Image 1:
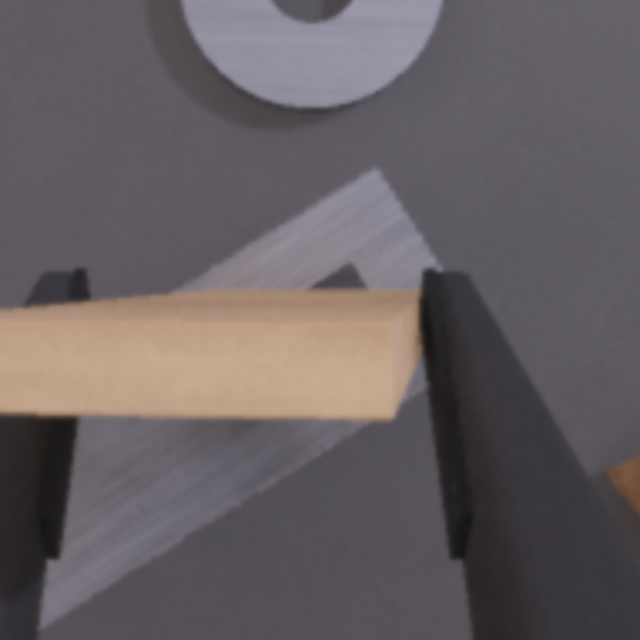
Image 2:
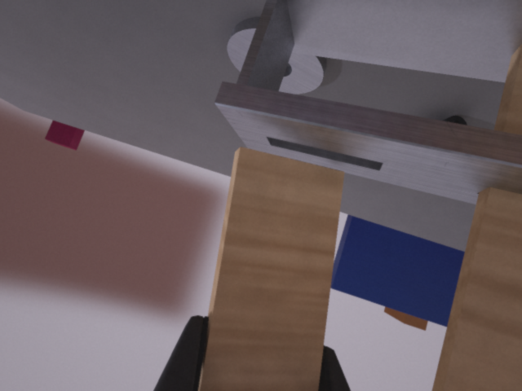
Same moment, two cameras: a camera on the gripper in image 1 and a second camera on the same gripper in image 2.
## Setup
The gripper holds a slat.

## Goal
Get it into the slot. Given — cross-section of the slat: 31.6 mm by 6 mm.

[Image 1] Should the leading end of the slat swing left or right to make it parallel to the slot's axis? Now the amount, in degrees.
9° left
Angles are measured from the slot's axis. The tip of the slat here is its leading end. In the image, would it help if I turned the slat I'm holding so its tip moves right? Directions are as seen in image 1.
No
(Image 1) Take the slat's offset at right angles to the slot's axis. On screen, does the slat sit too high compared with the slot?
Yes
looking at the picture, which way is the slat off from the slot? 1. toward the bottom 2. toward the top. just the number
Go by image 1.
2
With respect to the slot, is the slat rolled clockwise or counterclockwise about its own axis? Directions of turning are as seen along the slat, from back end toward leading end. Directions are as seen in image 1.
Clockwise
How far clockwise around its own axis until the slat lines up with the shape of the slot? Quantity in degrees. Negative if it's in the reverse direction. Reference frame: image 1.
-32
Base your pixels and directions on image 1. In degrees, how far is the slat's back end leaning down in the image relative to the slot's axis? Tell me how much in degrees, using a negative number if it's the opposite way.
2
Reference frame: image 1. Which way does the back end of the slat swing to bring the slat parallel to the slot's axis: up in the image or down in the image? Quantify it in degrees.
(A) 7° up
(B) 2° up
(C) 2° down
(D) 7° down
B
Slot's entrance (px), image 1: (268, 339)
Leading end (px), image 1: (315, 311)
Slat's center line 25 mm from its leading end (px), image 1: (292, 319)
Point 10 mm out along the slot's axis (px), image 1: (269, 341)
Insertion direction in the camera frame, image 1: [0.00, 0.03, 1.00]
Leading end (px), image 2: (291, 161)
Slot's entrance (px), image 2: (322, 153)
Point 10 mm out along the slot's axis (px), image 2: (311, 186)
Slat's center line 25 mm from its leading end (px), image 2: (278, 249)
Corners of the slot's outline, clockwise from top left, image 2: (266, 136), (383, 162), (379, 170), (270, 145)
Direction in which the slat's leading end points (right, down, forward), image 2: [0.15, -0.98, 0.12]
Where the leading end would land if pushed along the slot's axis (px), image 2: (295, 147)
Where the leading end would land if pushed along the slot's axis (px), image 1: (314, 311)
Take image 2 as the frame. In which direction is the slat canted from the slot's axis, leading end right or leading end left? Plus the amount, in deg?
9° left
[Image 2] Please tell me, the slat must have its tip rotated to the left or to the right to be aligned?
To the right.
